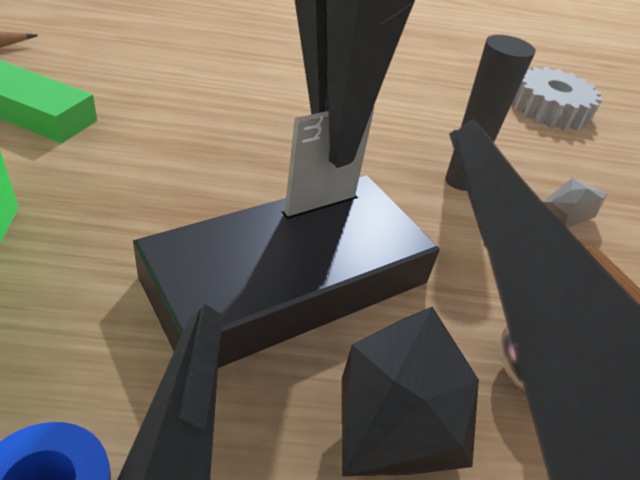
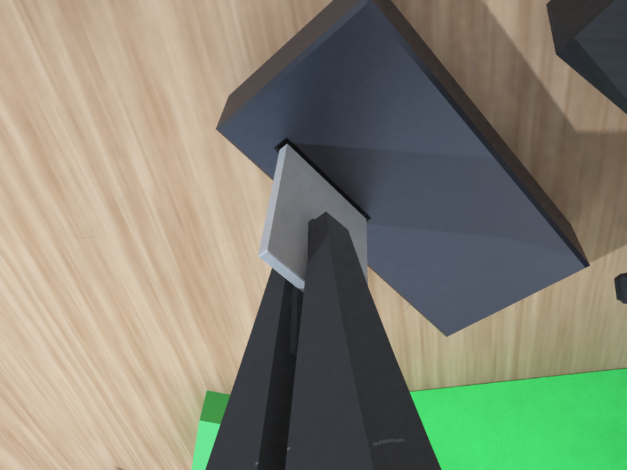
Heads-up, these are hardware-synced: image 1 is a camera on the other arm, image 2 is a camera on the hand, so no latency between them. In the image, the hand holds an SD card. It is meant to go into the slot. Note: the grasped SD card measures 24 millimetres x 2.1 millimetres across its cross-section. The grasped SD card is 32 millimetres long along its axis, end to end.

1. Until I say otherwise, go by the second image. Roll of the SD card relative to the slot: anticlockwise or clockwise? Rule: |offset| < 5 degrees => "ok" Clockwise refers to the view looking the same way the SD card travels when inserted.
ok

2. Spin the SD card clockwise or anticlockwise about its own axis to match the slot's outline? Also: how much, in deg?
0.0 degrees

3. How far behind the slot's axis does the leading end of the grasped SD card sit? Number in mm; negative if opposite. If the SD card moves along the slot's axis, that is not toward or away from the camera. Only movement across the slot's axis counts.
0.1

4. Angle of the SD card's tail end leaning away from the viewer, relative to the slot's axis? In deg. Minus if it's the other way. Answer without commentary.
0.0
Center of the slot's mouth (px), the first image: [321, 204]
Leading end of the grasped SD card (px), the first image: [320, 204]
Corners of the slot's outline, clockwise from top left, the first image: [282, 212], [352, 192], [357, 197], [287, 218]
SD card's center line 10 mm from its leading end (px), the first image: [325, 178]
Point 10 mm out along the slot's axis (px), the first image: [325, 178]
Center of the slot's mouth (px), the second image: [324, 184]
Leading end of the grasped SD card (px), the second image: [324, 185]
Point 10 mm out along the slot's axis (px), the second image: [322, 214]
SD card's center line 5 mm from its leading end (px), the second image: [323, 199]
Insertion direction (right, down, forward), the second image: [0.06, -0.63, 0.78]
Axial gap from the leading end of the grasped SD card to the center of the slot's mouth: 0.1 mm
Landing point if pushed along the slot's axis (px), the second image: [324, 184]
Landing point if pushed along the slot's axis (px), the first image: [320, 204]
